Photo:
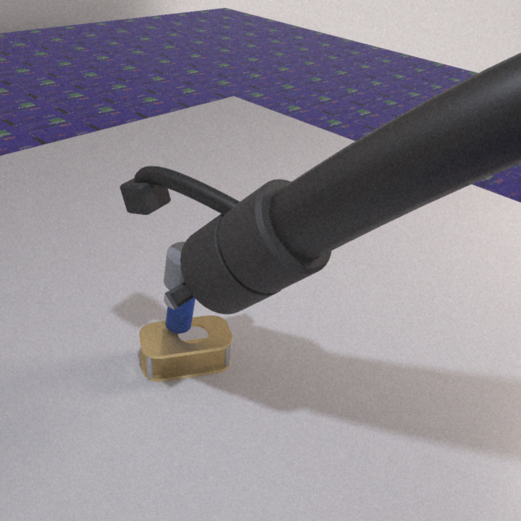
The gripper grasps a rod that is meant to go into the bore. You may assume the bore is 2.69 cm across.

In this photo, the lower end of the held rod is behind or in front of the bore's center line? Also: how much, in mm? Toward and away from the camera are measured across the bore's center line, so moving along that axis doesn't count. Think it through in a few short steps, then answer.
Leading end at [178, 324], bore at [193, 333]
Gap along the axis ≈ 1.6 mm
Pushed straight in, it lands at [178, 325]
Its miss has a component of 7.6 px away from the viewer
Scale that way ≈ 0.74 px/mm
Offset = 7.6 / 0.74 = 10.3 mm
So: 10.3 mm behind

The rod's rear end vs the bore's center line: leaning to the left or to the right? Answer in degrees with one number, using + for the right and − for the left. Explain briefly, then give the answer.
Leading end at [178, 324]
10 mm back along its center line: [179, 316]
If it were straight, that would be at [178, 315]
The difference has a component of 1.3 px to the right
At about 1.15 px/mm, that's 1.3 / 1.15 = 1.1 mm
Its rear end leans asin(1.1 / 10) = 6° that way, so its leading end points to the left
So: 6

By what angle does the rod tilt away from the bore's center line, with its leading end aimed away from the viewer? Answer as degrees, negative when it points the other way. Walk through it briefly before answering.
If it were straight, the rod would be seen about 50° from end-on
It's seen about 47° from end-on
Its rear end leans 50 - 47 = 3° toward the viewer, so its leading end points away from the viewer
So: 3

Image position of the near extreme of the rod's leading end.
[178, 333]

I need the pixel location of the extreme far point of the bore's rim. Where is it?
[193, 323]

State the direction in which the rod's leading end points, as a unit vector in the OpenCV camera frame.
[-0.19, 0.79, 0.58]

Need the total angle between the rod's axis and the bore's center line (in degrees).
7
